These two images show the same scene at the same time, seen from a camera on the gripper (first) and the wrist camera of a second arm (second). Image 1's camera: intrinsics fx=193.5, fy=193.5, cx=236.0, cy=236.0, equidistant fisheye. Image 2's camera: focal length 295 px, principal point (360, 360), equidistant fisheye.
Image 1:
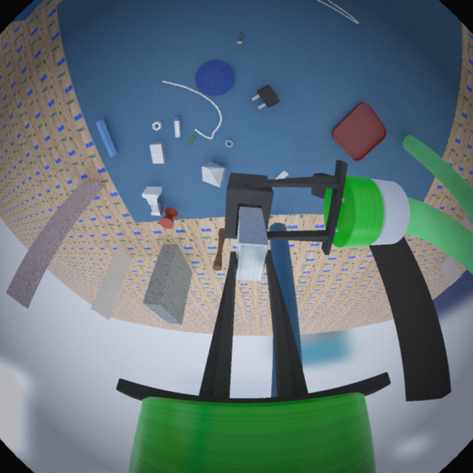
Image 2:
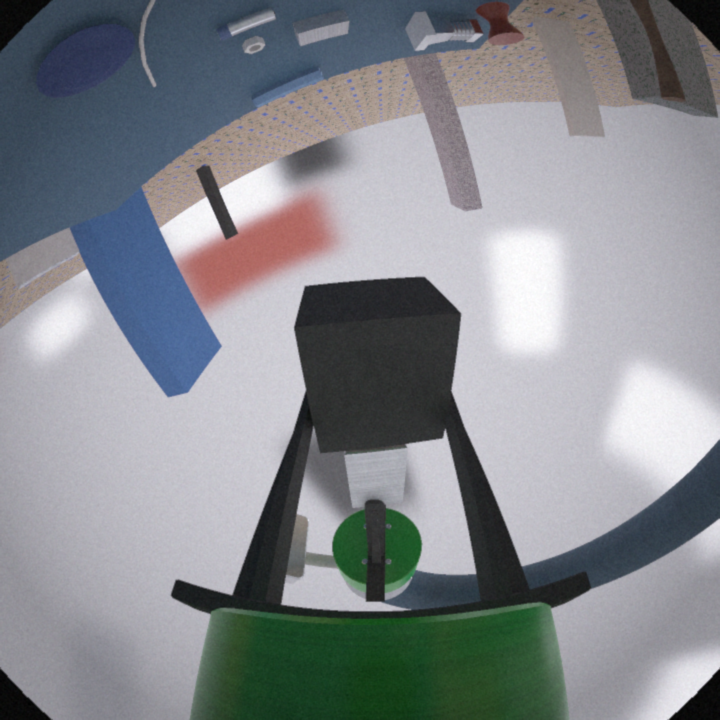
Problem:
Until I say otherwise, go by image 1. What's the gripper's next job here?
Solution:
Shift the held block 6.2 mm farther from the camera. Then push it straight in.
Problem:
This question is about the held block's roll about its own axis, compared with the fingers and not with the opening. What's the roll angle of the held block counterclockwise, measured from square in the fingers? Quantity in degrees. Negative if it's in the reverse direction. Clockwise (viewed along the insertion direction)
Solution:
-8
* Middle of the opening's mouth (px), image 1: (247, 221)
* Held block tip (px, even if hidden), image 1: (248, 223)
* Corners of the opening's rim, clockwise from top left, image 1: (237, 203), (261, 205), (257, 237), (235, 235)
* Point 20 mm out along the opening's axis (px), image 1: (248, 232)
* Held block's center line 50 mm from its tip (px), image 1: (250, 261)
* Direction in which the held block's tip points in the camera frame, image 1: [0.03, -0.55, 0.84]
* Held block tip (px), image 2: (374, 437)
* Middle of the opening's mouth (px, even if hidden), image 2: (386, 414)
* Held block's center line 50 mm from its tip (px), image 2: (375, 491)
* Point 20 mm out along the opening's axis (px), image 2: (386, 442)
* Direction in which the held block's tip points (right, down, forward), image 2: [-0.06, -0.85, -0.53]
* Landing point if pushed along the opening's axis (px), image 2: (373, 415)
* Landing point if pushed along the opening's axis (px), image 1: (248, 215)
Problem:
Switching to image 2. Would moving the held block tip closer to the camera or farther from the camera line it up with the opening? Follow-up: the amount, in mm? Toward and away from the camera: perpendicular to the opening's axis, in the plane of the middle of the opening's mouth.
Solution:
Farther, 0.7 mm
